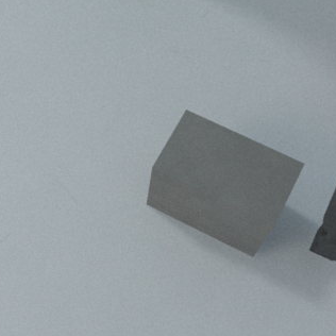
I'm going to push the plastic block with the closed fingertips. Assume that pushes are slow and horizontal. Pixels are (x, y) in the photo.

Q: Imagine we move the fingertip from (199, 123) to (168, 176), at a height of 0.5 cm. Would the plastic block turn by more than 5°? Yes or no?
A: Yes
